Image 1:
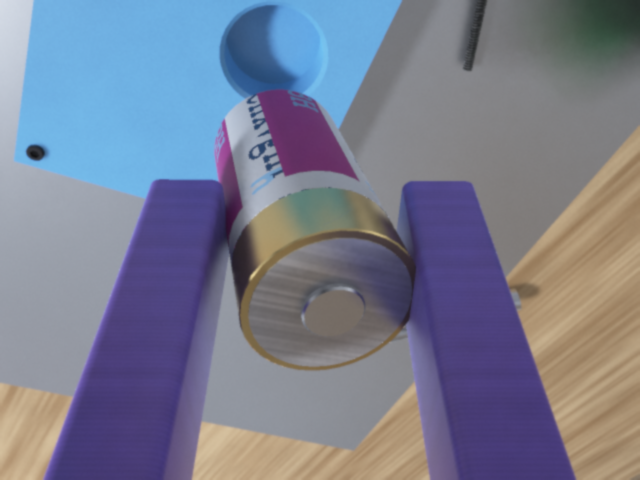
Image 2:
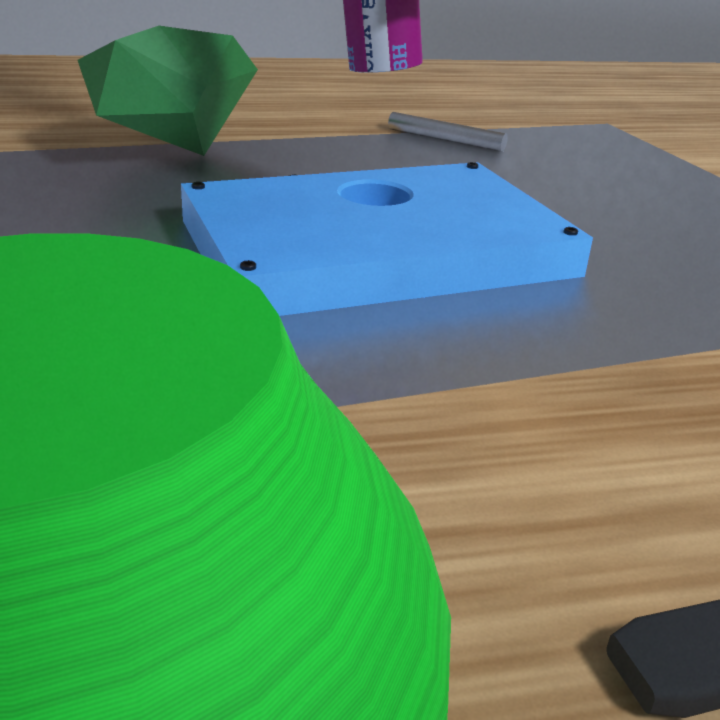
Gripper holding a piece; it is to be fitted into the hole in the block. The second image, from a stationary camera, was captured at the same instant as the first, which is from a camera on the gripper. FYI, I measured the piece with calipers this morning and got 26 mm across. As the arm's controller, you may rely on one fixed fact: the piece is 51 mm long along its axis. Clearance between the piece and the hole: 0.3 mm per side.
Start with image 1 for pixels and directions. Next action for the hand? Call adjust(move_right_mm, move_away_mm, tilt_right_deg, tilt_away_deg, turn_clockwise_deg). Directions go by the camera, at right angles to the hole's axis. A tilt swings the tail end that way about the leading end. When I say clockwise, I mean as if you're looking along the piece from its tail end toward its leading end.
adjust(-0.1, -1.2, -8, 4, 0)
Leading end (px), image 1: (277, 149)
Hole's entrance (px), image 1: (274, 57)
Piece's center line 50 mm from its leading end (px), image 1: (332, 307)
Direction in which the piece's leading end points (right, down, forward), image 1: [-0.21, -0.57, 0.80]
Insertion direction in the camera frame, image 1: [-0.07, -0.63, 0.77]
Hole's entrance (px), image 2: (375, 192)
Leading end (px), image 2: (385, 66)
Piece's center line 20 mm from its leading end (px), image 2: (381, 5)
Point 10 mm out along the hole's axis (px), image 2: (377, 166)
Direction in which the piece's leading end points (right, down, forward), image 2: [0.09, 0.88, 0.46]
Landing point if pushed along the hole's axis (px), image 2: (377, 191)
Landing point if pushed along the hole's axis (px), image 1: (274, 62)
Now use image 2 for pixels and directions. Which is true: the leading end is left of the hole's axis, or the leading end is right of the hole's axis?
Right
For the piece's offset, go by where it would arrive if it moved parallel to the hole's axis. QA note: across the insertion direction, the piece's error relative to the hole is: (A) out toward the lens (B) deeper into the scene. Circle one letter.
B
